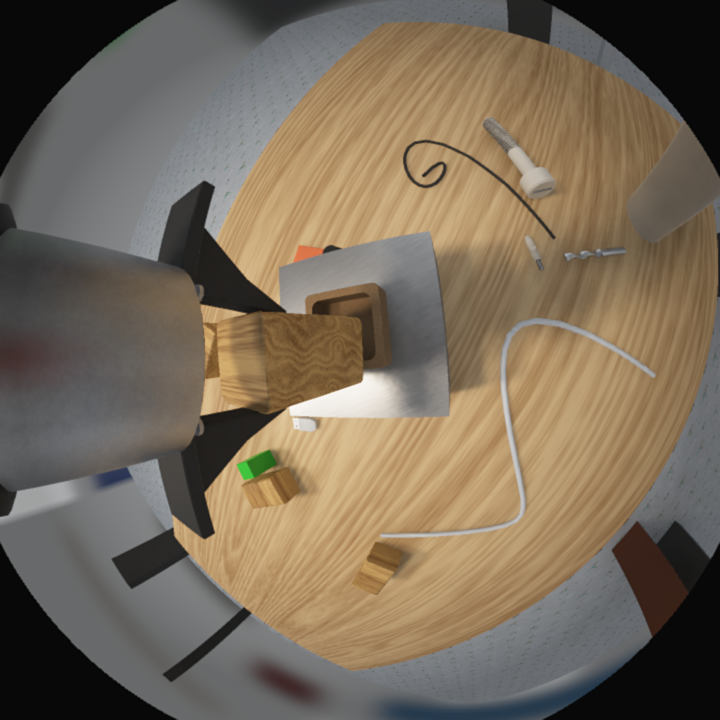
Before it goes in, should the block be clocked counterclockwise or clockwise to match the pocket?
counterclockwise

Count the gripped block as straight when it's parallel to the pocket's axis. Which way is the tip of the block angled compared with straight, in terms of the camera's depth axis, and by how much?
Toward the camera, 10°

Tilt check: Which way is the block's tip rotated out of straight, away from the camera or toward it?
The tip is rotated 10° toward the camera.

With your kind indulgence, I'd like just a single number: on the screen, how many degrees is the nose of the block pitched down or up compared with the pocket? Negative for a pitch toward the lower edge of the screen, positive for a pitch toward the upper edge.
+3°

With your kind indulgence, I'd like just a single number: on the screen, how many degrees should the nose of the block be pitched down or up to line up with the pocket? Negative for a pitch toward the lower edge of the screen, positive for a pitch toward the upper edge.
-3°

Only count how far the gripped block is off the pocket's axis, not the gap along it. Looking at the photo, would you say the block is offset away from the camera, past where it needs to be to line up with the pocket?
Yes

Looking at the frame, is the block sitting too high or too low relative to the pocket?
Too low
